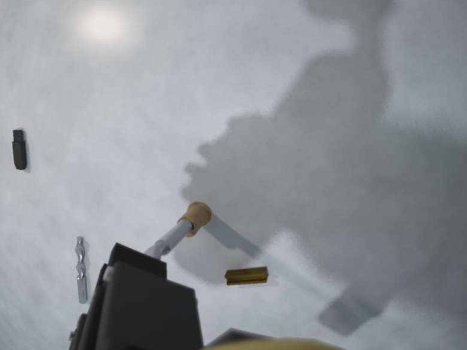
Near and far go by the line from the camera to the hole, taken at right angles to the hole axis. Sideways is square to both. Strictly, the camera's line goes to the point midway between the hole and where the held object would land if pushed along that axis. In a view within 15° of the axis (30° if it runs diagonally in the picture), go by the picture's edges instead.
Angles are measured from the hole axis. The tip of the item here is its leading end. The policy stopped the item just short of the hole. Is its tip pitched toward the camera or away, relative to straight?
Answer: Its tip is pitched away from the camera.
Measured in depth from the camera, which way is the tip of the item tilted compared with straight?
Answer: Away from the camera
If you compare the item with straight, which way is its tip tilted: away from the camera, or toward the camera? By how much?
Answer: Away from the camera, 7.5 degrees
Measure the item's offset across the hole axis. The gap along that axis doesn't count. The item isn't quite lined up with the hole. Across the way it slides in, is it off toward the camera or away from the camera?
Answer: toward
